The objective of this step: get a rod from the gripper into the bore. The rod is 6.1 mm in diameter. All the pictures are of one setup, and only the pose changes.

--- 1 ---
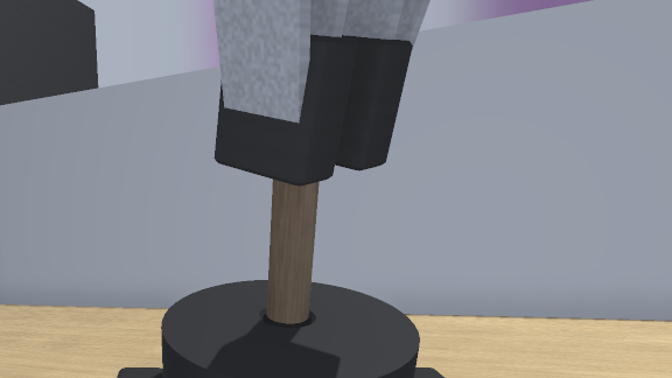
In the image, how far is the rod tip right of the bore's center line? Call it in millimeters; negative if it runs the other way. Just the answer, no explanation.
0.0
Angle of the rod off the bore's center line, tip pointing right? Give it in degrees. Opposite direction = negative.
0
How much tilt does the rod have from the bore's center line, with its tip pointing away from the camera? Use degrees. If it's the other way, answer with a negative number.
0
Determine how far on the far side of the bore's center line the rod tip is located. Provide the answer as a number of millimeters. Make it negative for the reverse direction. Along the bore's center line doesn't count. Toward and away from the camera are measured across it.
0.0
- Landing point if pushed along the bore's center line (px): (287, 316)

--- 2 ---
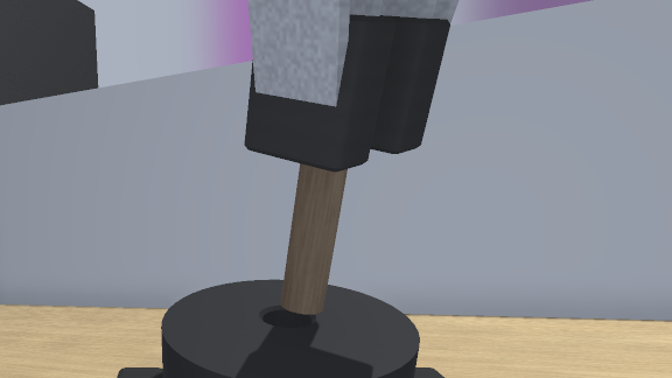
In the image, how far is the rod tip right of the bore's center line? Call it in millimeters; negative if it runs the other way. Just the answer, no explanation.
+1.9
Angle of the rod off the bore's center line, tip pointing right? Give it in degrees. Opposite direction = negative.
-4
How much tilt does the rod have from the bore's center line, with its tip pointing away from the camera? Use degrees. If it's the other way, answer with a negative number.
-1
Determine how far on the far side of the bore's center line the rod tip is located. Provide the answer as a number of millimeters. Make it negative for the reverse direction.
-1.2
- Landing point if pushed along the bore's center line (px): (300, 320)

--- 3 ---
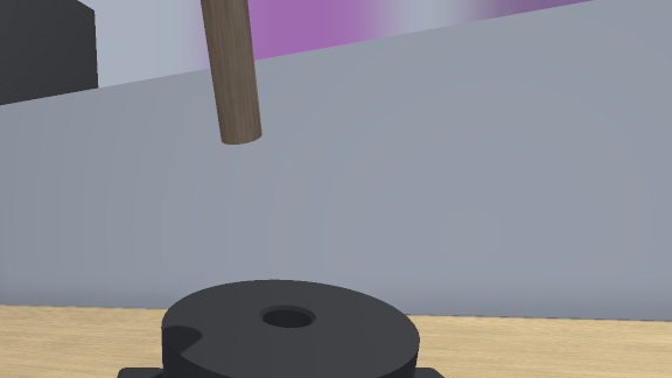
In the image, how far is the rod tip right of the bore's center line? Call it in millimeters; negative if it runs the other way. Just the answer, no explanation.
-7.7
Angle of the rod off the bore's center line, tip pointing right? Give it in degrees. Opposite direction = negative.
+8
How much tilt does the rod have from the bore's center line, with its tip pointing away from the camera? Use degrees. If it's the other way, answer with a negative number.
+12
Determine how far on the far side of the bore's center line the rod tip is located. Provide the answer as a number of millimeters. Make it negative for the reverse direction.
+10.4
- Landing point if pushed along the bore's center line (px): (238, 288)

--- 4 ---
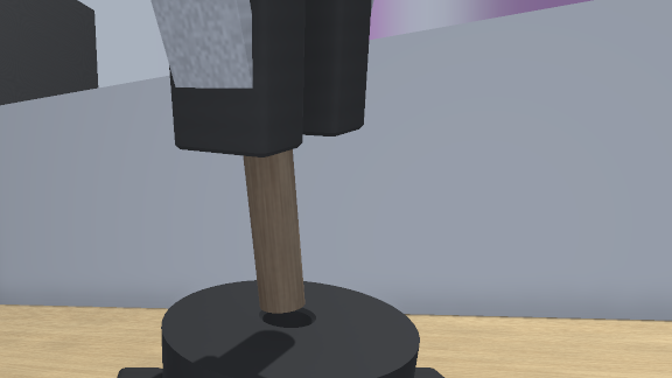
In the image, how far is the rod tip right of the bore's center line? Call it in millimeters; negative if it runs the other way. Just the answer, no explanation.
-0.8
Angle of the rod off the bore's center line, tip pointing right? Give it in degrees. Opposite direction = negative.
+8
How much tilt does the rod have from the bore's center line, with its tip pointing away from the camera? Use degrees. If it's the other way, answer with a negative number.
-1
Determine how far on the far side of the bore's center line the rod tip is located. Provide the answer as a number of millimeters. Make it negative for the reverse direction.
-5.3
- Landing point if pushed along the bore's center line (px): (280, 330)

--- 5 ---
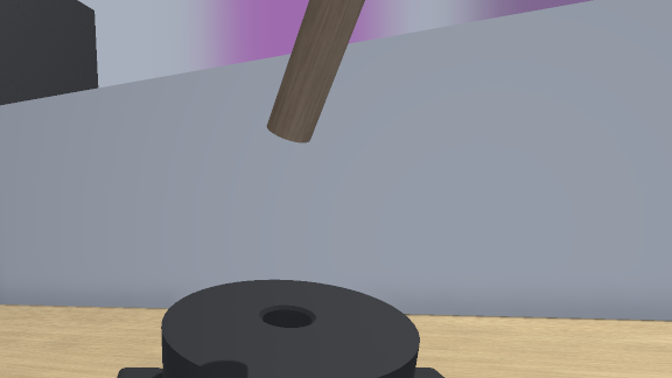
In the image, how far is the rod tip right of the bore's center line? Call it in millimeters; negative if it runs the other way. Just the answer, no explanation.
-1.3
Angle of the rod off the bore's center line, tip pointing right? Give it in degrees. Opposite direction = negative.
-17
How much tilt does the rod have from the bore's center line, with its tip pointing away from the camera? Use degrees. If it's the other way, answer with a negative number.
+12
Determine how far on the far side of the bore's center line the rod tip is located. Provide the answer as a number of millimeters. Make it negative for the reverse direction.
+2.0
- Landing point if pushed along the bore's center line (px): (278, 310)

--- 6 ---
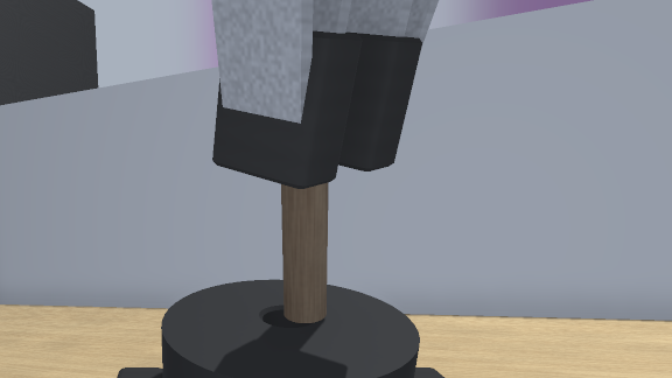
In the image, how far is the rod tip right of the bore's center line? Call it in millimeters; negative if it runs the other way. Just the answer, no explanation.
+2.5
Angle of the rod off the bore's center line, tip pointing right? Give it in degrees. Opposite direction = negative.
+4
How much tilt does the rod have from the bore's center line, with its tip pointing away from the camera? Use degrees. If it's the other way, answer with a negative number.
+5
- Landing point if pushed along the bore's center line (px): (304, 316)

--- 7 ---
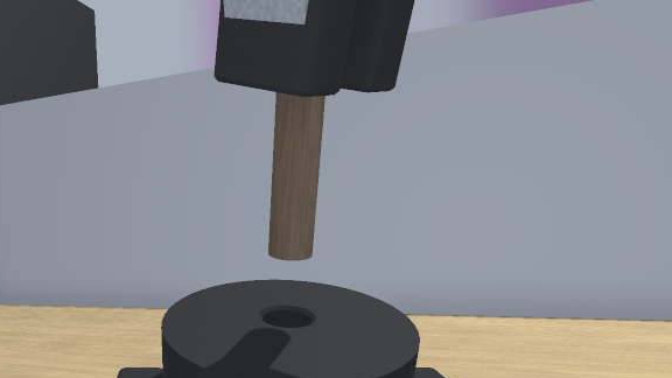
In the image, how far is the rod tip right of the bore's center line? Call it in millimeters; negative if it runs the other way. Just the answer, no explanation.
-0.2
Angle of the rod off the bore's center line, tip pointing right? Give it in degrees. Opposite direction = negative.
0
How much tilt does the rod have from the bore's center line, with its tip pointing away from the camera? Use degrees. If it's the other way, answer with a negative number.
0
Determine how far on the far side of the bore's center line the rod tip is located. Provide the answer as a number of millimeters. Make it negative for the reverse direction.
-0.3
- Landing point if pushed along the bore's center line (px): (286, 316)

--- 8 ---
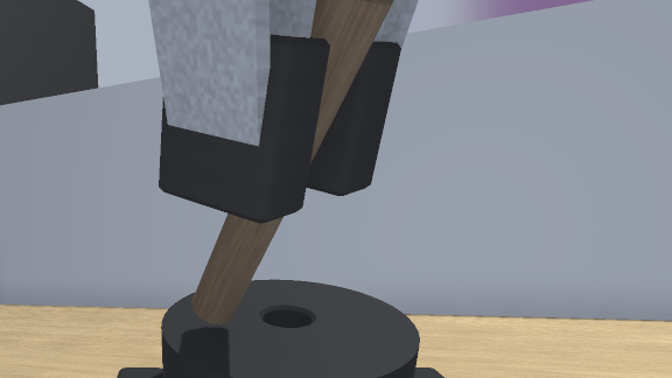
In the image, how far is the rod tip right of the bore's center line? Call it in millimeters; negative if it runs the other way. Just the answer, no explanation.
-10.6
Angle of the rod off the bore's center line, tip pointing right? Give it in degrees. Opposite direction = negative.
-19
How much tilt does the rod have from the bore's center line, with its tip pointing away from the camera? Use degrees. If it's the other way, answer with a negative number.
+24
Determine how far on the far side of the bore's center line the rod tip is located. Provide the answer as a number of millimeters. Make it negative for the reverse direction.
-4.6
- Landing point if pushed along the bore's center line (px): (212, 326)
